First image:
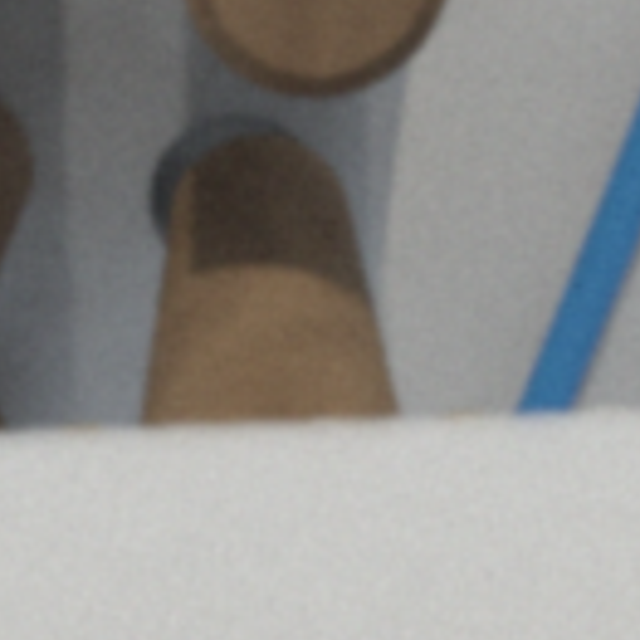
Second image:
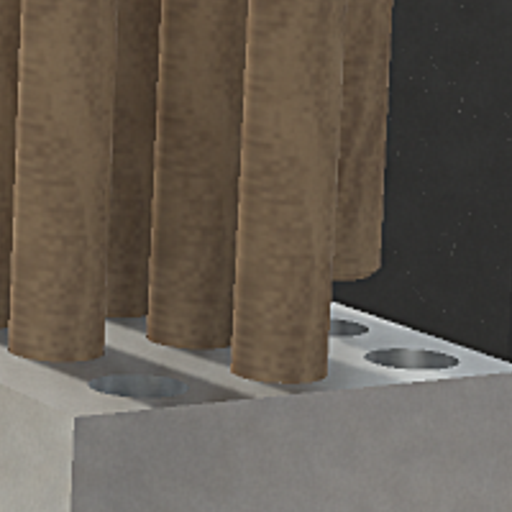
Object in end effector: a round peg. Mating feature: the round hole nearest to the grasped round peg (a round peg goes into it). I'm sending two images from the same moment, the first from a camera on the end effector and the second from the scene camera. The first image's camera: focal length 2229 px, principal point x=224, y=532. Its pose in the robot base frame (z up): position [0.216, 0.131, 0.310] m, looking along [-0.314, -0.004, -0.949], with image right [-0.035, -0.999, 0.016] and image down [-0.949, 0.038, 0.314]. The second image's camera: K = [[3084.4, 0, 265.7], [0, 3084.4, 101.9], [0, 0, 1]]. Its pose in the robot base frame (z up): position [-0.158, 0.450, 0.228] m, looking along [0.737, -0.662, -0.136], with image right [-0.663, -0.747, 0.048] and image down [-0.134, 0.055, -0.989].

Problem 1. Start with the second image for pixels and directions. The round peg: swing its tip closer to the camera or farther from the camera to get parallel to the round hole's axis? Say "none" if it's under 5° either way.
none

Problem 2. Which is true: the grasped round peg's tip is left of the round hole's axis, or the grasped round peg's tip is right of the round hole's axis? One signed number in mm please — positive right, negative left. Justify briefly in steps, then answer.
Tip at x=334, y=272, round hole at x=322, y=327
Gap along the axis ≈ 8.6 mm
Pushed straight in, it lands at x=331, y=326
Its miss has a component of 8.9 px right
Scale that way ≈ 6.43 px/mm
Offset = 8.9 / 6.43 = 1.4 mm
Answer: 1.4

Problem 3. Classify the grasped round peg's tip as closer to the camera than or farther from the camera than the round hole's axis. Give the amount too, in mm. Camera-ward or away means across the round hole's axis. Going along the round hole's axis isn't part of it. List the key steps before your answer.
Tip at x=334, y=272, round hole at x=322, y=327
Gap along the axis ≈ 8.6 mm
Pushed straight in, it lands at x=331, y=326
Its miss has a component of 1.4 px farther from the camera
Scale that way ≈ 1.33 px/mm
Offset = 1.4 / 1.33 = 1.1 mm
Answer: farther, 1.1 mm

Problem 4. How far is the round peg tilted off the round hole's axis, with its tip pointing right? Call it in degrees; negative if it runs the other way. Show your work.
Tip at x=334, y=272
30 mm back along its center line: x=343, y=81
If it were straight, that would be at x=344, y=81
The difference has a component of 1.4 px left
At about 6.5 px/mm, that's 1.4 / 6.5 = 0.2 mm
Its back end leans asin(0.2 / 30) = 0° that way
Answer: 0

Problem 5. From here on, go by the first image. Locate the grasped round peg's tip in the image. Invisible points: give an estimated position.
x=260, y=220

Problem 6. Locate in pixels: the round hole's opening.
x=235, y=200

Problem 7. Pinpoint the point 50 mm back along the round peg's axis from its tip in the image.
x=268, y=392

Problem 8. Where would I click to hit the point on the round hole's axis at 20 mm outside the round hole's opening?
x=241, y=247

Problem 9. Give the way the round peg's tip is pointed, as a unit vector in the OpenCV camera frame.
[0.01, -0.33, 0.94]

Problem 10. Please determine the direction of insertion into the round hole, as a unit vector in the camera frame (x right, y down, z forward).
[-0.02, -0.31, 0.95]

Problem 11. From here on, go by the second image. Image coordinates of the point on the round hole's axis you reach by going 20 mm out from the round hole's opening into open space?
x=329, y=200

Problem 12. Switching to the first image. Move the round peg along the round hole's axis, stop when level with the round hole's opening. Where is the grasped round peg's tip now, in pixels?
x=257, y=201

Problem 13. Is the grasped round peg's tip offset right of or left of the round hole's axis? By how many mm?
right, 1.8 mm
